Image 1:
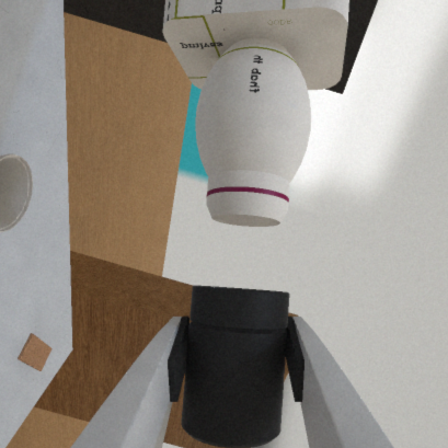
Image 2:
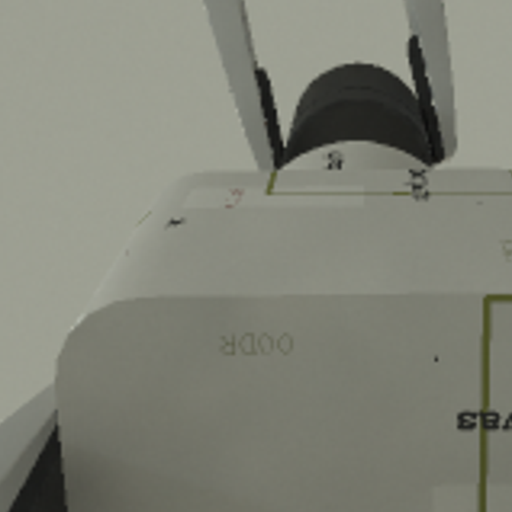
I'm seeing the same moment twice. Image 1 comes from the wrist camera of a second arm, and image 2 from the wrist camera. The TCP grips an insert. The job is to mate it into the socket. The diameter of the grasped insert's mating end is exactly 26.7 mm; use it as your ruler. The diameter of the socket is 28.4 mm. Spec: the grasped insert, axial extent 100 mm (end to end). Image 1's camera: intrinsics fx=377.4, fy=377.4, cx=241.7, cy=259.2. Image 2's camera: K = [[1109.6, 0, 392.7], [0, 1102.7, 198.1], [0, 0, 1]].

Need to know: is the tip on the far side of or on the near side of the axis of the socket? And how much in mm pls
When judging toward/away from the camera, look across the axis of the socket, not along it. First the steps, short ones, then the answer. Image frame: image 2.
Image 2: tip at (357, 205), socket at (357, 173)
Image 1: tip at (246, 221), socket at (241, 288)
Let g be the gap along the axis, d the offset away from image 2's camera, and s the offset to the right in image 2
s ≈ 0.0 mm
In image 2 it looks 5.8 mm out along the axis: 0.27 g + 0.96 d = 5.8
In image 1 it looks 22.0 mm out along the axis: 1.0 g + 0.01 d = 22.0
Solving: g = 22.0 mm, d = -0.1 mm
So: 0.1 mm to the near side
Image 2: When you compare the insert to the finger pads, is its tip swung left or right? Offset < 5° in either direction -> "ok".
ok
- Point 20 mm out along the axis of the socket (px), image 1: (245, 227)
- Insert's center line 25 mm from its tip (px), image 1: (251, 146)
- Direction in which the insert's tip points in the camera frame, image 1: [-0.07, 1.00, -0.06]
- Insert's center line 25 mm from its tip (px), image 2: (356, 249)
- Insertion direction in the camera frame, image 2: [-0.03, -0.29, 0.96]
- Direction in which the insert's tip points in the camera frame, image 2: [-0.03, -0.29, 0.96]
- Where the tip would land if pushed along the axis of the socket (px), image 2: (357, 173)
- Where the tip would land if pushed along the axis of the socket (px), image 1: (241, 288)
